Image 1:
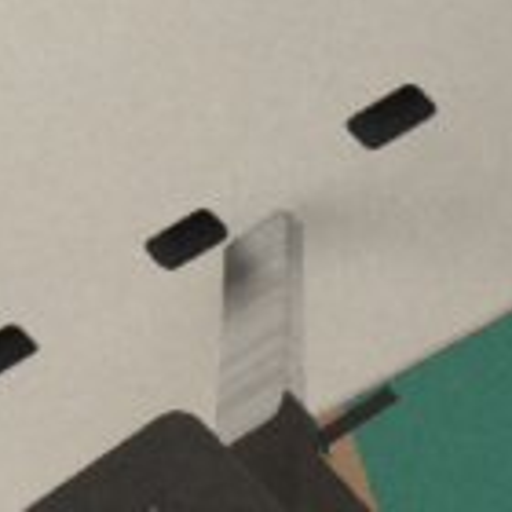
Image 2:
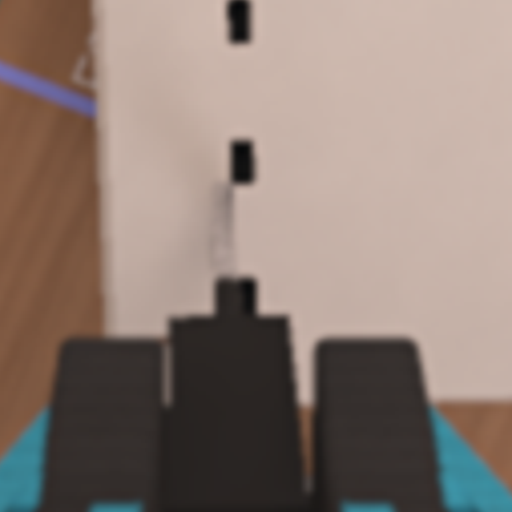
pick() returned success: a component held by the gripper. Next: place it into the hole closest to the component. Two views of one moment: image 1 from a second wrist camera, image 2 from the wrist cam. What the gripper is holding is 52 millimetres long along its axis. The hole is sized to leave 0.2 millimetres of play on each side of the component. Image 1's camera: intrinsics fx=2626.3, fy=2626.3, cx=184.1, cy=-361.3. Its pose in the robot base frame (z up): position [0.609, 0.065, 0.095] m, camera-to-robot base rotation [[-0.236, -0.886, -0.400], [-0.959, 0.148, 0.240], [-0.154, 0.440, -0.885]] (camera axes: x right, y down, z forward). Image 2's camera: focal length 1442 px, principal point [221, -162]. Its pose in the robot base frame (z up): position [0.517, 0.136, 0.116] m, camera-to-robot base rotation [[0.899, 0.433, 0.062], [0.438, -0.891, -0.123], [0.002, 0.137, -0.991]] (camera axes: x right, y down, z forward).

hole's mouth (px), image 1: [186, 239]
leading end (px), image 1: [263, 240]
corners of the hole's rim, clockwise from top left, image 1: [138, 244], [205, 204], [235, 234], [168, 274]
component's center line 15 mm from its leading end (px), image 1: [259, 448]
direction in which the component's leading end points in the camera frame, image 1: [0.04, -0.33, 0.94]
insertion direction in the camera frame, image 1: [0.15, -0.44, 0.88]
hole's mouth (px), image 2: [242, 162]
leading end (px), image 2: [221, 201]
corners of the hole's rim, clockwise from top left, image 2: [229, 138], [254, 138], [255, 185], [230, 185]
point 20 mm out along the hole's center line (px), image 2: [247, 266]
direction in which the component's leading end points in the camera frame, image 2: [-0.02, -0.30, 0.95]
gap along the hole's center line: 0 mm
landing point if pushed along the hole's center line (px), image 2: [221, 199]
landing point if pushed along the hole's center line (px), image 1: [264, 234]
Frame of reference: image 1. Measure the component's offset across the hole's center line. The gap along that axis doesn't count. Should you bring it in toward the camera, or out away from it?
Out away from it
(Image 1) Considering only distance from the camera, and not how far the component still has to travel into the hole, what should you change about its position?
Move it farther from the camera
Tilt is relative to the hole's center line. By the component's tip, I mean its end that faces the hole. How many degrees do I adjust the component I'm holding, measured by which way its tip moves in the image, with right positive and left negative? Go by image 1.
5.3°
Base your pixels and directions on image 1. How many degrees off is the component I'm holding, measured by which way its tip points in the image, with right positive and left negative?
-5.3°
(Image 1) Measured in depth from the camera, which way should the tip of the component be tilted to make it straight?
Toward the camera
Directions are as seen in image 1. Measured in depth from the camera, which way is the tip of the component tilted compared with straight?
Away from the camera
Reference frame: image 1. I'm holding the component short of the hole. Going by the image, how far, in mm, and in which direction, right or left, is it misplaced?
3 mm, right
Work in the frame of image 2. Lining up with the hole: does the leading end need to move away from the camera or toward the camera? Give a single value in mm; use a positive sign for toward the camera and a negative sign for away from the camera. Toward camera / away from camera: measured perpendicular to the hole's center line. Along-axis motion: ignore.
3
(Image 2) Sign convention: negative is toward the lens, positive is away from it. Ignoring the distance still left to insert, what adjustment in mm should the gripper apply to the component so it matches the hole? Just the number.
-3
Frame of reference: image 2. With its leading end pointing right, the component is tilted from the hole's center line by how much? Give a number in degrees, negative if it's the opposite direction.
-0.9
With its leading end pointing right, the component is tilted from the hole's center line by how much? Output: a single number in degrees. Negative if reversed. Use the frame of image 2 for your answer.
-0.9
